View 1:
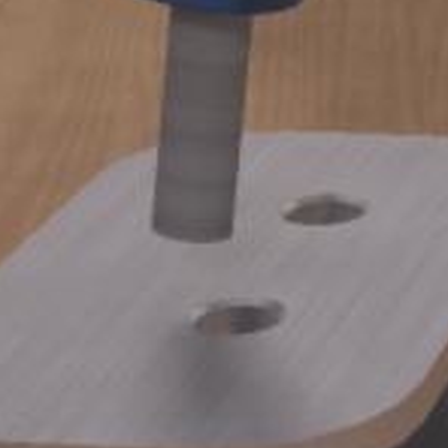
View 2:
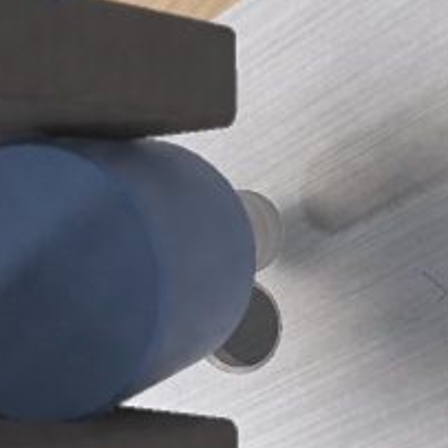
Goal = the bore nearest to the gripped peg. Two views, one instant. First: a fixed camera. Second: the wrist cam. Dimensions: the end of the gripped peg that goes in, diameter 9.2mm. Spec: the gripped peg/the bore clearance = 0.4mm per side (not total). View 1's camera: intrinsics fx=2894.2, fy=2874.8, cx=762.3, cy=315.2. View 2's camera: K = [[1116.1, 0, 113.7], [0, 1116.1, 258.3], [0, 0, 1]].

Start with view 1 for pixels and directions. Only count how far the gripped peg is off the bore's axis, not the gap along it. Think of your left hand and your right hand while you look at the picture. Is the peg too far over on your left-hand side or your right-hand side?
It's too far over on the left-hand side.
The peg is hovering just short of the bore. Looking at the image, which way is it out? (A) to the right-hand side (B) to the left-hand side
B
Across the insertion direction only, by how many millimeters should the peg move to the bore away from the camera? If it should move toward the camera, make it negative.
-11 mm
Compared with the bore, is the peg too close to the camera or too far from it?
Too far
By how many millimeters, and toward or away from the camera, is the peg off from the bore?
11 mm away from the camera.
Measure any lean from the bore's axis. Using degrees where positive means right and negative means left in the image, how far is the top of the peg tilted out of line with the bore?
10.0°
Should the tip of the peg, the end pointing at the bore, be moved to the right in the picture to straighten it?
Yes
